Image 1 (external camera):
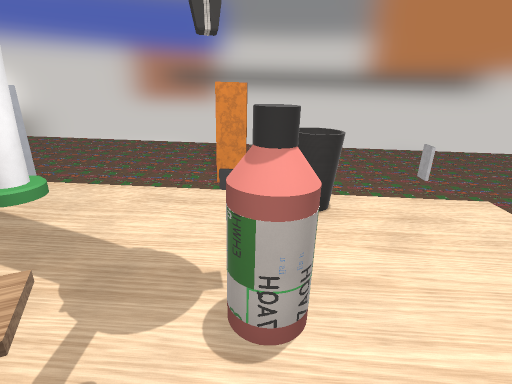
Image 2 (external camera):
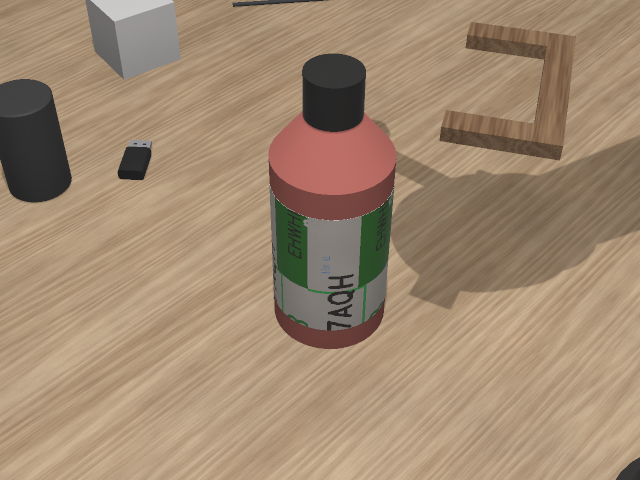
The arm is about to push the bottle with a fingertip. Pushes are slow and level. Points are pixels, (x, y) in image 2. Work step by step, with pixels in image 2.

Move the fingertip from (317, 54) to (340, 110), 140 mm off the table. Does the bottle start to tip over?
Center of mass: (331, 222)
The push is 140 mm up, and the edge of the base is 30 mm past the center of mass.
Tipping takes table friction over about 0.2, and most tables have more.
Answer: Yes.
